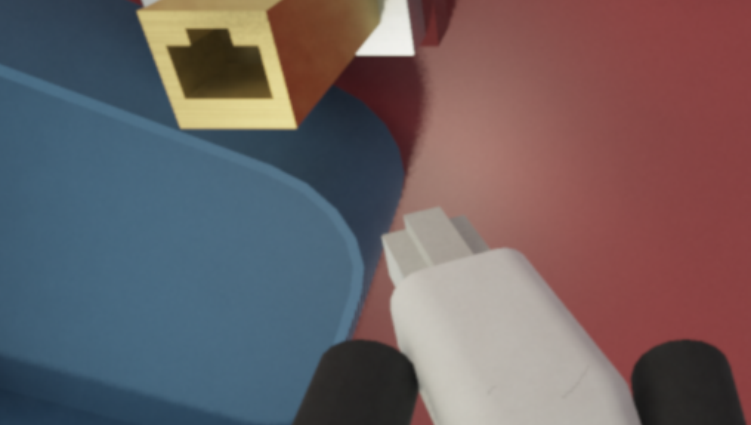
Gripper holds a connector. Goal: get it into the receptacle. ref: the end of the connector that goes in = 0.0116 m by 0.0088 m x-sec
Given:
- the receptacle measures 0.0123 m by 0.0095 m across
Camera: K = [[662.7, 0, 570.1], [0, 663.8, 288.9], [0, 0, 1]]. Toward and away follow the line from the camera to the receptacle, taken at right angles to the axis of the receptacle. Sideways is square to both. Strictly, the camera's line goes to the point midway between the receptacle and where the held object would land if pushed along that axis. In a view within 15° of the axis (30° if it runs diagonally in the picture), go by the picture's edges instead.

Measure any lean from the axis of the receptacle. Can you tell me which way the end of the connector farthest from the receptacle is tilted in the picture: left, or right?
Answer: Right

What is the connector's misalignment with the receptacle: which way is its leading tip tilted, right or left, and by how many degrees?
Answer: Left, 21 degrees

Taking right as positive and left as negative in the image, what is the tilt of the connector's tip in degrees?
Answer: -21°

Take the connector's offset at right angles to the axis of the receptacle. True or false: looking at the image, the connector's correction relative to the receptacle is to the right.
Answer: False

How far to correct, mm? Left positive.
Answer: 33.8 mm

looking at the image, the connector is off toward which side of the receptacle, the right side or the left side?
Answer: the right side
